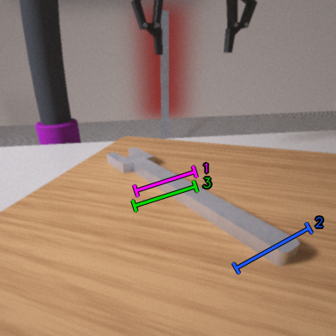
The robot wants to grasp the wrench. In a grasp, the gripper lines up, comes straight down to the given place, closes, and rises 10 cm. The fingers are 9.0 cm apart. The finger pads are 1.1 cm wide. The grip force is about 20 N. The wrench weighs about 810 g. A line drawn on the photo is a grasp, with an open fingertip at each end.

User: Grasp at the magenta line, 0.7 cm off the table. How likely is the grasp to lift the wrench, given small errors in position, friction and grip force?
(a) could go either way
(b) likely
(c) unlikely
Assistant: b
